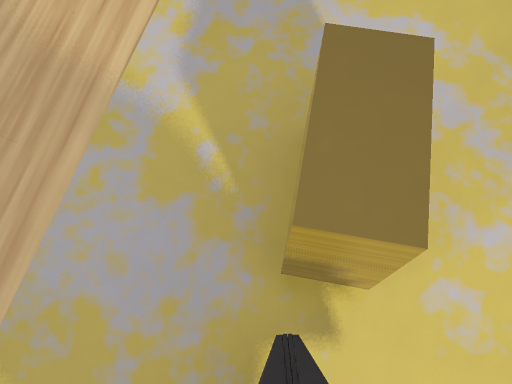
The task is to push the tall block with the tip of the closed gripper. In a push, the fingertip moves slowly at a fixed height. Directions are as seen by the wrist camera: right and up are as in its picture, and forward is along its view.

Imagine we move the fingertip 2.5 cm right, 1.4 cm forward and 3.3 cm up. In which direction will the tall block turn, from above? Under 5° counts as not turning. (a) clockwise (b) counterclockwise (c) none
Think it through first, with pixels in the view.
The push goes from [287, 341] to [350, 239].
In the view, it goes mostly up.
The center of mass is at [349, 169]. Projected to the push's height, it's at [339, 189].
The push's line passes right of the center of mass.
Pushing up, right of the center of mass, turns it counterclockwise.
Answer: b
